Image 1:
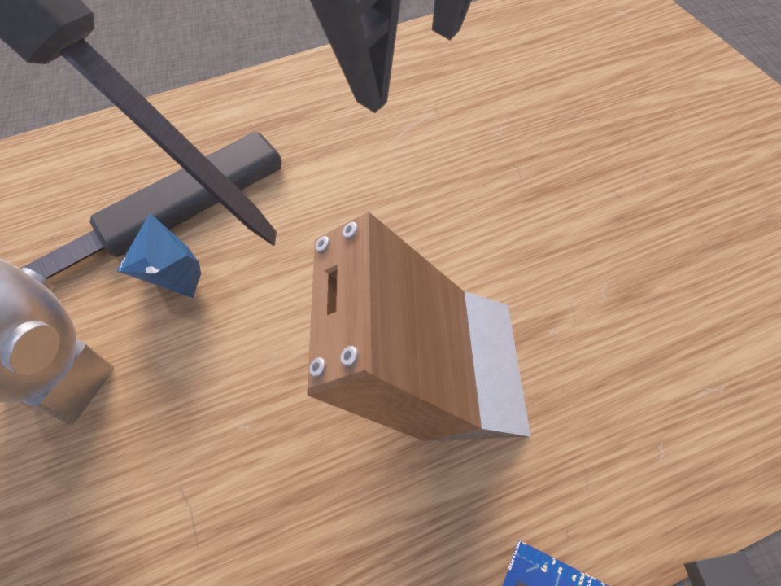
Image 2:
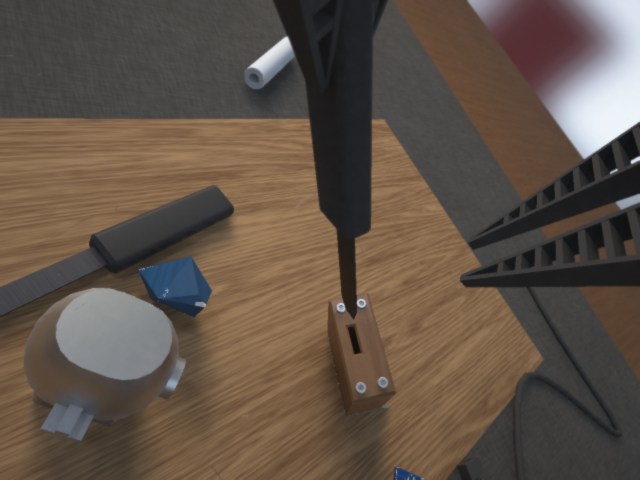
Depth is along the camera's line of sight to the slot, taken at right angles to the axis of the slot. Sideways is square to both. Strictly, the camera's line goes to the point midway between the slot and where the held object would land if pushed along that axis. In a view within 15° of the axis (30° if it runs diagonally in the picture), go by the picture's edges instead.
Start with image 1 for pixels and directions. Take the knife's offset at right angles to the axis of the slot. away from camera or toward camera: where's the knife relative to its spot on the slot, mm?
away from camera, 6 mm
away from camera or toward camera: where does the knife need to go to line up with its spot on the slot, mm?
toward camera, 6 mm
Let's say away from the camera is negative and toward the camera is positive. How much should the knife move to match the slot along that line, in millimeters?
+6 mm
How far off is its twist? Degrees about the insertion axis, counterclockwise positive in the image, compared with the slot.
+18
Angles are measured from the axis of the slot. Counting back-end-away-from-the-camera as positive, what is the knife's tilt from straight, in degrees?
12 degrees
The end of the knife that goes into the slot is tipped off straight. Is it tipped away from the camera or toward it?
toward
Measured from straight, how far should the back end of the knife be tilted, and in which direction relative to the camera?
12°, toward the camera
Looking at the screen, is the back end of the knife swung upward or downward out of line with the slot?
upward
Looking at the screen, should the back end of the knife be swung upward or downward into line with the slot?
downward
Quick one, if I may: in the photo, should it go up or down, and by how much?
Down, 4 mm
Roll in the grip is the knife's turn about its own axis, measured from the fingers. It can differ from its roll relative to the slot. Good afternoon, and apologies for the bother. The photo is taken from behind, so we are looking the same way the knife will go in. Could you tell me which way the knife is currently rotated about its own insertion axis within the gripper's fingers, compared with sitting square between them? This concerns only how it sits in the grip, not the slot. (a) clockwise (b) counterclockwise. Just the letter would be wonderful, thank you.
a
